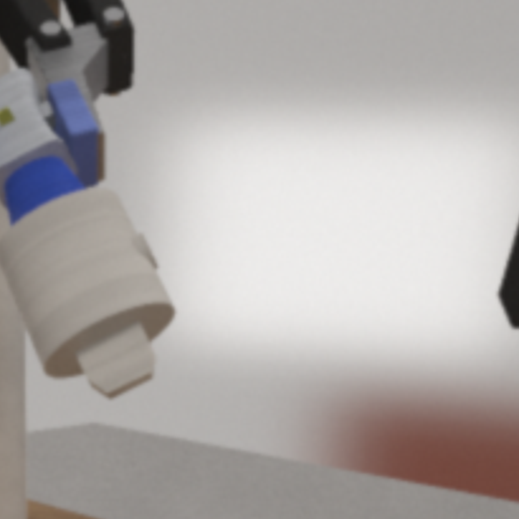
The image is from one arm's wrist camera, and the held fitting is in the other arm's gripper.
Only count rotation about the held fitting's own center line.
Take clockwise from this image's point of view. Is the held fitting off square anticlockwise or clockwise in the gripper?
Anticlockwise
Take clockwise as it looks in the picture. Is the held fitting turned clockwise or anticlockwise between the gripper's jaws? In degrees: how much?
Anticlockwise, 17.6°
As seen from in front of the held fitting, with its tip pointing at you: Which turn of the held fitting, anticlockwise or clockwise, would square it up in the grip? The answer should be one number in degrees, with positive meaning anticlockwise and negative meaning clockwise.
-17.6
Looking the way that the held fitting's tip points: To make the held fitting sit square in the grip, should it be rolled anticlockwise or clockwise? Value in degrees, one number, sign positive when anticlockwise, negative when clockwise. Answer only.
17.6
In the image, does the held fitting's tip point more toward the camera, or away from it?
Toward
